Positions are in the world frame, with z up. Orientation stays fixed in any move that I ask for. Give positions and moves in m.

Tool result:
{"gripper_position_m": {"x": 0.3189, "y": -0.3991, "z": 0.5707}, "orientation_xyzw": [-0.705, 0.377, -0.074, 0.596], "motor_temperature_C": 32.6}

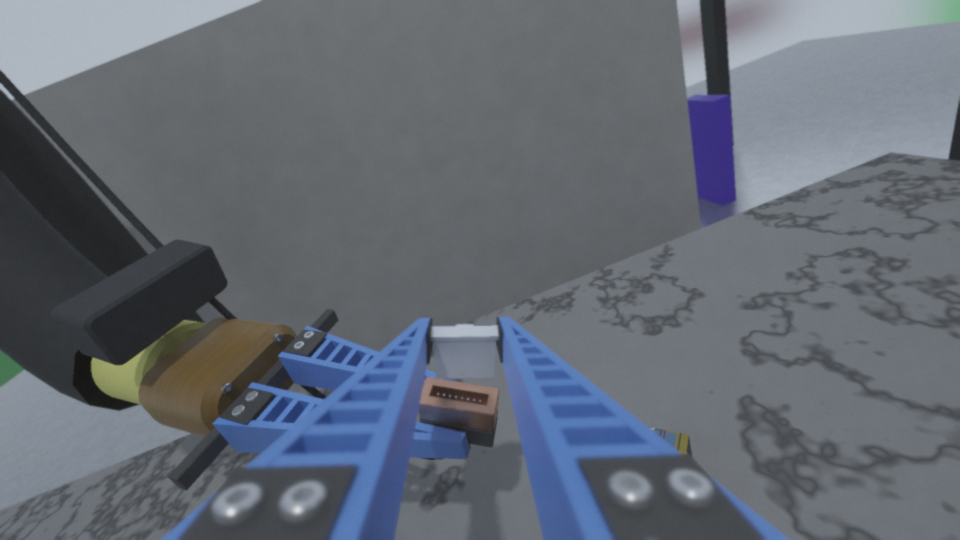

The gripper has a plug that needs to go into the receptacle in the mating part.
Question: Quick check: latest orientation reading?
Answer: [-0.705, 0.377, -0.074, 0.596]
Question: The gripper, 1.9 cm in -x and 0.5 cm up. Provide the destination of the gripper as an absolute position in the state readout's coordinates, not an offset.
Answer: {"x": 0.2999, "y": -0.3991, "z": 0.5757}
